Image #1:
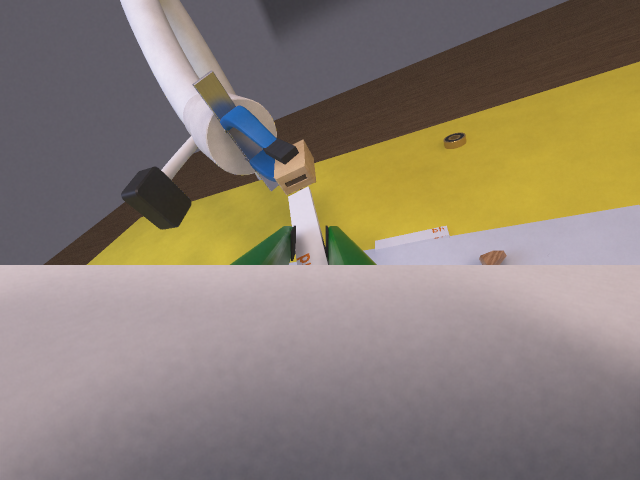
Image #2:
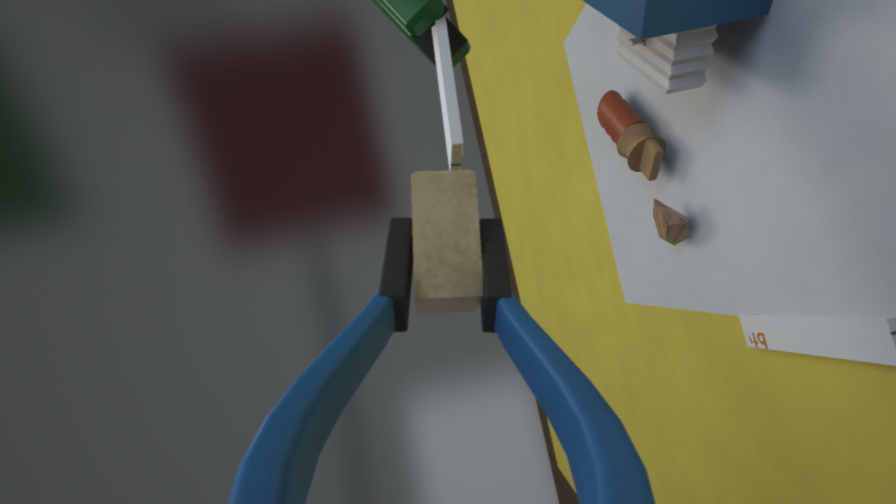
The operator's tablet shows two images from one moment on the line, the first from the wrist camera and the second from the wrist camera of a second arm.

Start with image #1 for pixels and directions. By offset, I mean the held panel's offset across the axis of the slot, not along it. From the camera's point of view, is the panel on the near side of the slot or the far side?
The far side.
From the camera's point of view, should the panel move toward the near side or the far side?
Toward the near side.
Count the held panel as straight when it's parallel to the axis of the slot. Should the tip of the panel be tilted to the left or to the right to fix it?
The tip should be tilted to the right.
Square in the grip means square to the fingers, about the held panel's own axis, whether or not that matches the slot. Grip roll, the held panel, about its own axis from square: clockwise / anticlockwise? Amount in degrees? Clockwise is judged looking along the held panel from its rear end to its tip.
Anticlockwise, 25°
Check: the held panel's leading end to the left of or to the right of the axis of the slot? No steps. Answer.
Right
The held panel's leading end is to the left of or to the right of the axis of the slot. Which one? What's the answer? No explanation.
Right
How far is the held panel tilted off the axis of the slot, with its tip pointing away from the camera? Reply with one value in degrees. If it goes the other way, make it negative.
6
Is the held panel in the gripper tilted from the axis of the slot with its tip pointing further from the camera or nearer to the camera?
Further
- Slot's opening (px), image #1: (295, 181)
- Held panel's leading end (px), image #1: (299, 193)
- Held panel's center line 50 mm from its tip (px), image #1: (307, 236)
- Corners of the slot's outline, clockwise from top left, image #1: (284, 183), (304, 174), (307, 178), (287, 187)
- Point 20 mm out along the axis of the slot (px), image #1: (296, 197)
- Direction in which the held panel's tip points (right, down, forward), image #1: [-0.15, -0.63, 0.76]
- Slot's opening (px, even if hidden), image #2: (443, 187)
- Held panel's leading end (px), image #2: (456, 159)
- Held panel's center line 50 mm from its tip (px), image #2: (440, 39)
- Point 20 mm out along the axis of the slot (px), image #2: (440, 129)
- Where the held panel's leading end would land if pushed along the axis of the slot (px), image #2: (458, 187)
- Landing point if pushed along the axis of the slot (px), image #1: (299, 185)
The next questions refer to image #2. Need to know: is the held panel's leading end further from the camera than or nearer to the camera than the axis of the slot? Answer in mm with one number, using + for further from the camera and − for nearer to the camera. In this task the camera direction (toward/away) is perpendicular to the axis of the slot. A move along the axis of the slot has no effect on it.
0.4
